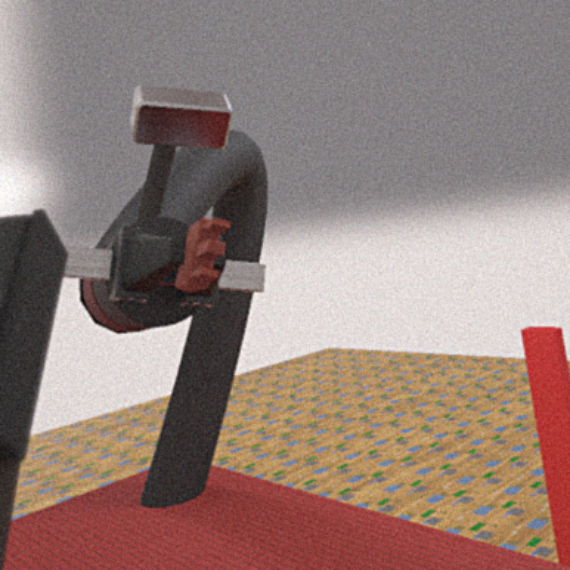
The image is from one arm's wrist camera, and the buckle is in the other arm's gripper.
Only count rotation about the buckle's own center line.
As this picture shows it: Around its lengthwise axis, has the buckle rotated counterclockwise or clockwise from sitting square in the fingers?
clockwise
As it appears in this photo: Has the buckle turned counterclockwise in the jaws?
no
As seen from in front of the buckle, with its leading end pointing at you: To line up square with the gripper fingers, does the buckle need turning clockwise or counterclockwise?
counterclockwise
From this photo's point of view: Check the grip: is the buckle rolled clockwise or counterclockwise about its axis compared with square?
clockwise
